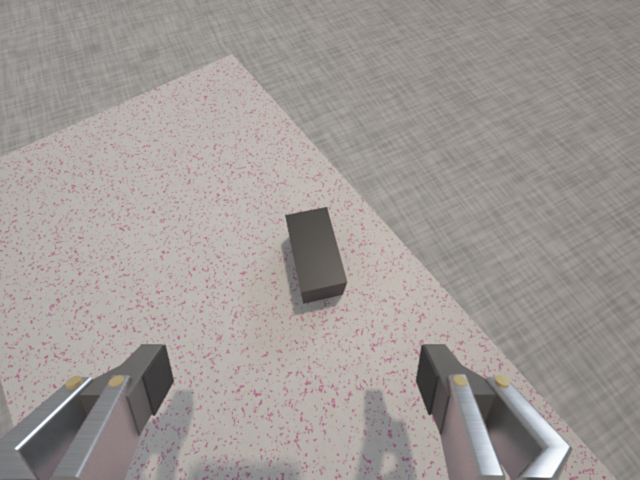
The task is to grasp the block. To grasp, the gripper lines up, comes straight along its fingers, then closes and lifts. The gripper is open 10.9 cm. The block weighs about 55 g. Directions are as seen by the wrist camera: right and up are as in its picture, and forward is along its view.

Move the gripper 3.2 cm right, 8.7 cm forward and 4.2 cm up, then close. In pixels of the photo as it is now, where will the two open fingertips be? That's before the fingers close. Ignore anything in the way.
(273, 256) and (422, 256)

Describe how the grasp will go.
It's held firmly, and lifts cleanly.
